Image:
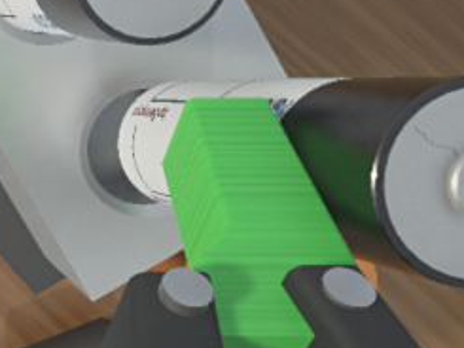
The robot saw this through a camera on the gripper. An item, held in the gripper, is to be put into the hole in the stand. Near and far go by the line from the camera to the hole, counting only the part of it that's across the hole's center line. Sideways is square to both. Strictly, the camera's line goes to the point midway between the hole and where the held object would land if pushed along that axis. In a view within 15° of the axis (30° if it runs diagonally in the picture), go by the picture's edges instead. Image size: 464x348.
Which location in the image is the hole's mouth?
(150, 148)
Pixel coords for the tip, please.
(179, 142)
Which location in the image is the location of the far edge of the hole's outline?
(205, 169)
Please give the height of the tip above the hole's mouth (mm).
10.8 mm
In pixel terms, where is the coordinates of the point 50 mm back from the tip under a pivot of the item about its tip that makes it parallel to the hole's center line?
(357, 205)
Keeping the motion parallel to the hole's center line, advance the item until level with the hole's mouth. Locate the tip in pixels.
(154, 133)
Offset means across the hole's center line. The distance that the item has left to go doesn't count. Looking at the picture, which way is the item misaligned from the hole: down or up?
Up
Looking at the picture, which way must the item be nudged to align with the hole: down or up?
Down
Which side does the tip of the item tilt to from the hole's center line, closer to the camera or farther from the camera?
farther
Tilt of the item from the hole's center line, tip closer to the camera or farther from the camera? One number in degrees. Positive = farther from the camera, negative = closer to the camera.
2
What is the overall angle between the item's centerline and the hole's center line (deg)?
5°
